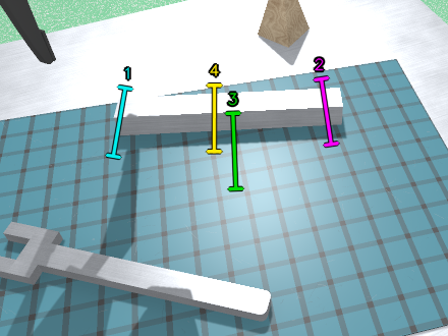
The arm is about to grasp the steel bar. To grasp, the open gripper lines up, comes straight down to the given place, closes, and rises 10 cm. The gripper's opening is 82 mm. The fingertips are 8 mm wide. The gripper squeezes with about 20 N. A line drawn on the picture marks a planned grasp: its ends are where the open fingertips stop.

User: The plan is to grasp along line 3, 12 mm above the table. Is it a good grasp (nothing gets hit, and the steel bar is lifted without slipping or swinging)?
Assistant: No
